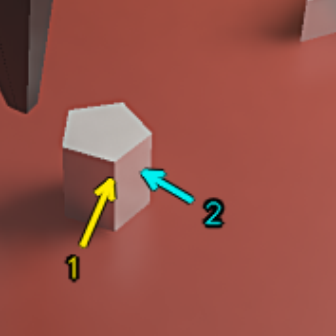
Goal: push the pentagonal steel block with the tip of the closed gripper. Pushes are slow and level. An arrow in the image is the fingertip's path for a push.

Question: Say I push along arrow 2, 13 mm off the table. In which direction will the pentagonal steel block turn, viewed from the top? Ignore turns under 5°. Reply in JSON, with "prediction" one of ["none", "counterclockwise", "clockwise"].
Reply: {"prediction": "counterclockwise"}
